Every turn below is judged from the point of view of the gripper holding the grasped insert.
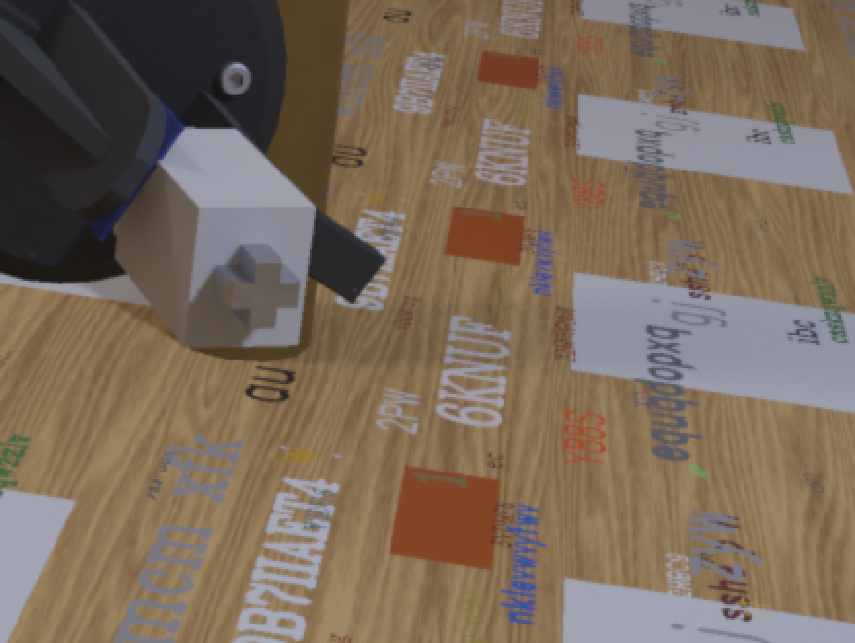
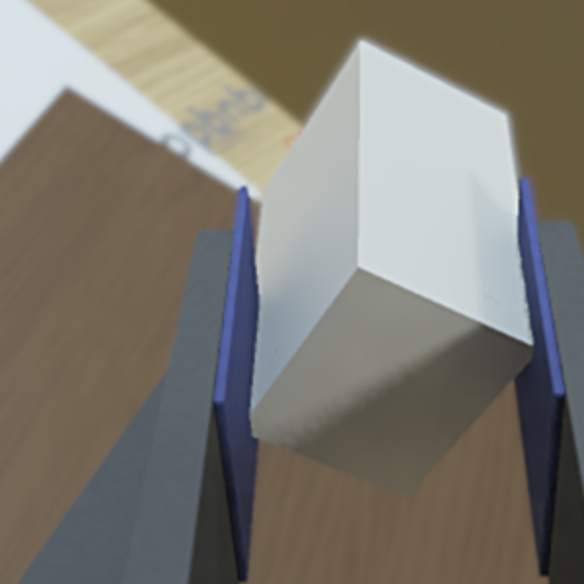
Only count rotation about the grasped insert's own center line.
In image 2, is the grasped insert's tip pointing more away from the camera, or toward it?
away
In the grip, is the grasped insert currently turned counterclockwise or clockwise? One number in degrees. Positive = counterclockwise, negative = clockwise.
-32
